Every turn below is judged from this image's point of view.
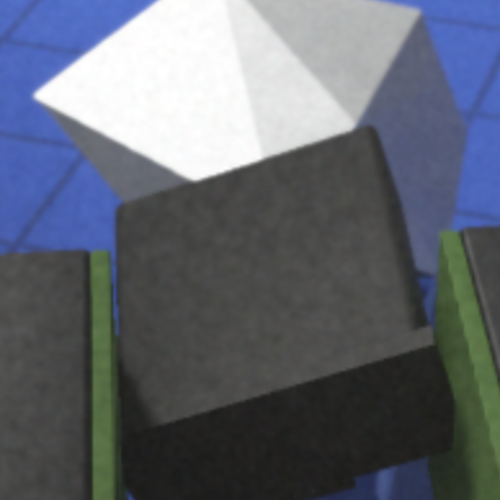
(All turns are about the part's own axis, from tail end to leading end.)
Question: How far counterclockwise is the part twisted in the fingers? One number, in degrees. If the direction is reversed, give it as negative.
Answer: +16.9
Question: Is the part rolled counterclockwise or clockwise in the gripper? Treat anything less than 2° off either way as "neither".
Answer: counterclockwise
